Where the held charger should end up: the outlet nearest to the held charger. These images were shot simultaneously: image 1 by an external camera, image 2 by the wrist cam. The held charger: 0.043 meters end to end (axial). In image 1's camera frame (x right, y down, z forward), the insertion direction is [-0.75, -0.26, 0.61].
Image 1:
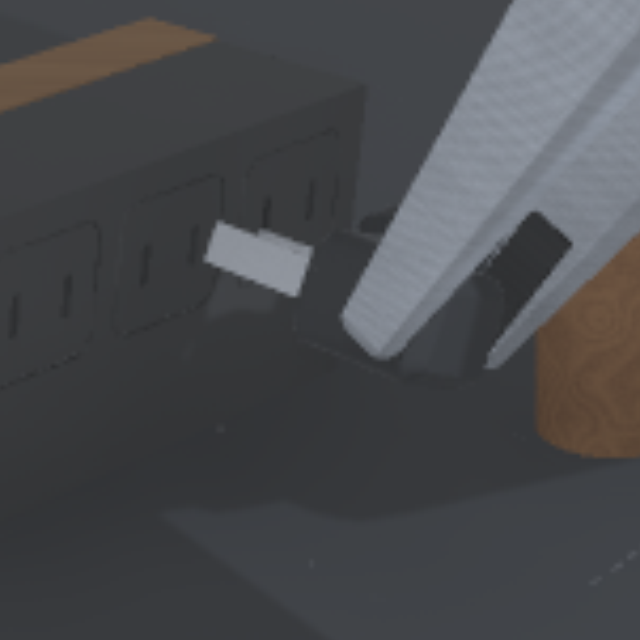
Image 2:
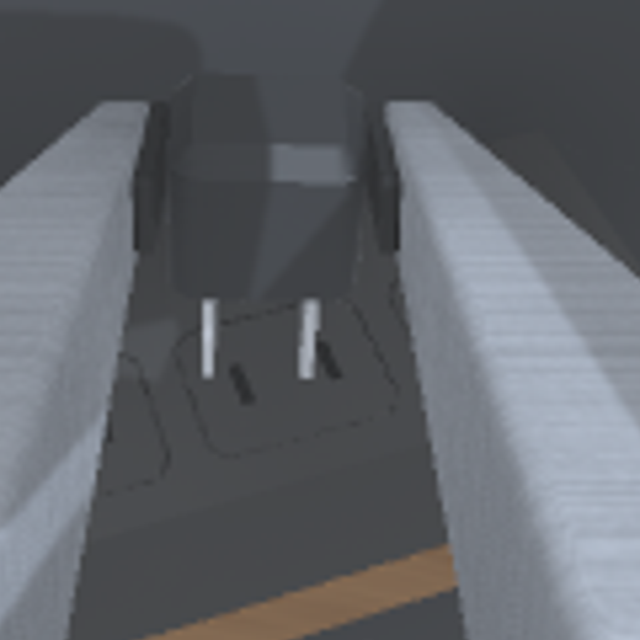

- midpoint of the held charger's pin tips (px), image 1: (233, 244)
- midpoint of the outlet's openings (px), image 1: (169, 255)
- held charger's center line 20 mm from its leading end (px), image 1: (340, 286)
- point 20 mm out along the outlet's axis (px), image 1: (277, 290)
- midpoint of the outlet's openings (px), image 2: (285, 372)
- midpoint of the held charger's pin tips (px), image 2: (256, 360)
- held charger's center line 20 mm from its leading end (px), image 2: (261, 253)
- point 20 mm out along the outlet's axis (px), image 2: (289, 277)
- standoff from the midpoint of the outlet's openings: 8 mm
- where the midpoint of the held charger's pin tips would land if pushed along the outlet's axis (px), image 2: (256, 397)
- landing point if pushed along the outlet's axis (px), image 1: (190, 230)
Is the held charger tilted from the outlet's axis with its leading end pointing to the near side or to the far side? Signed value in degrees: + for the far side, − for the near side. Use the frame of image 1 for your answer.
1
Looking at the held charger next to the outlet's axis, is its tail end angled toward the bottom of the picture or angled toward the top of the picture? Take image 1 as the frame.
down
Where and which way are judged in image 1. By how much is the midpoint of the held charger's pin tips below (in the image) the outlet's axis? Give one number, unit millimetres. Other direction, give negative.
-5
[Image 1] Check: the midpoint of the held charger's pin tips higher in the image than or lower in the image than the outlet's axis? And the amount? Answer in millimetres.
higher, 5 mm
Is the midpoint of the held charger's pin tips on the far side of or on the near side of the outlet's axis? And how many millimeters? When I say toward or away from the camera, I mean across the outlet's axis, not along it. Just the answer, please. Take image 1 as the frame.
far side, 4 mm
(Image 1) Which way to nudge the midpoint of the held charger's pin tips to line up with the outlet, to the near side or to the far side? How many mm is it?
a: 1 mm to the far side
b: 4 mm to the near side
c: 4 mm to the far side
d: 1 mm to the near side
b
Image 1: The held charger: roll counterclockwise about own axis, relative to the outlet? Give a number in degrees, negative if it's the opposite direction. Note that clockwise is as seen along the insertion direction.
-19
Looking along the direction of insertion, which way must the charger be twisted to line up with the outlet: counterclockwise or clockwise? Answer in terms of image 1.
counterclockwise
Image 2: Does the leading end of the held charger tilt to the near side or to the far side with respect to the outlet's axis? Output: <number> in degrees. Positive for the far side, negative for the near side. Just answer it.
-3
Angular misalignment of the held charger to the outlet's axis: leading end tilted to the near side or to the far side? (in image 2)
near side
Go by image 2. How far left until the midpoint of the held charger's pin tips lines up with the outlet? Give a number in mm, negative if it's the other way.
-4
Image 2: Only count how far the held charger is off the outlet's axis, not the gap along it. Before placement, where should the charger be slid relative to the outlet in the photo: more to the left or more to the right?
It should be slid more to the right.
